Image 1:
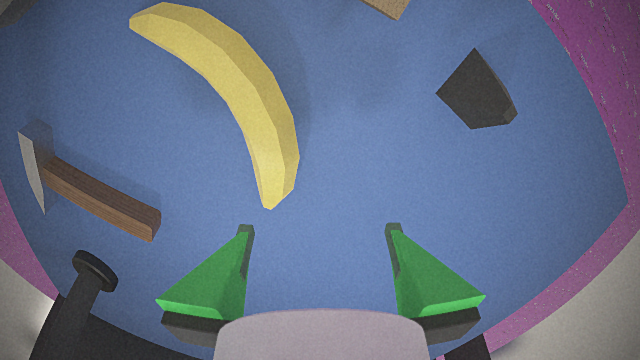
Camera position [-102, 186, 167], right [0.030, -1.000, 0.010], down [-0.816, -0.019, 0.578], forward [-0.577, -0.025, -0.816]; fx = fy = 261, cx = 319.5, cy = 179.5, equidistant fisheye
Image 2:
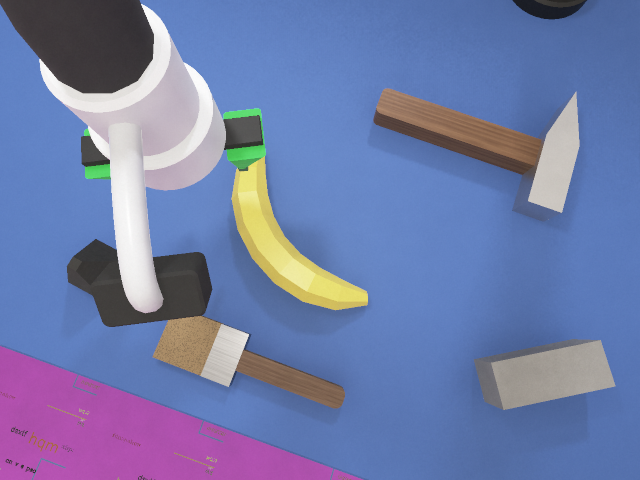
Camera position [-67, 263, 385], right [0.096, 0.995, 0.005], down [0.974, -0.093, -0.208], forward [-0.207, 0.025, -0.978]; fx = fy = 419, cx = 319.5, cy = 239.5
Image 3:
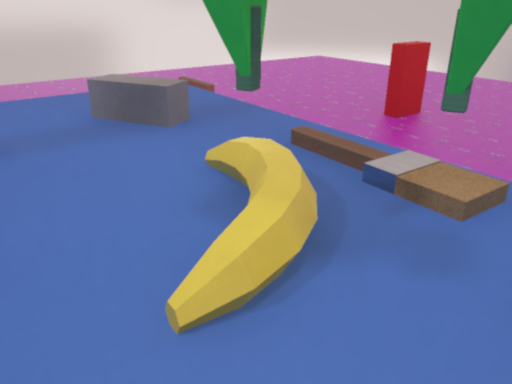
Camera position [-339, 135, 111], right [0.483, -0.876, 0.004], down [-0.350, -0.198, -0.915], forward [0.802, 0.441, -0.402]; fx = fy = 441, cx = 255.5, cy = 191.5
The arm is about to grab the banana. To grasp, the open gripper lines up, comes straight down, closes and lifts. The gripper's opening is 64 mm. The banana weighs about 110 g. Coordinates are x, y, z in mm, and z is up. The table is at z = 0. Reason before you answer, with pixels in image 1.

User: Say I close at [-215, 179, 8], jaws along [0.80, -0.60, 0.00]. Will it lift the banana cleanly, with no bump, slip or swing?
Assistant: Open fingertips: [298, 205] and [351, 151]
Their height above the table: 8 mm
Way in: clear.
Between the pads: nothing. They close 12 mm to the side of it.
Answer: No.
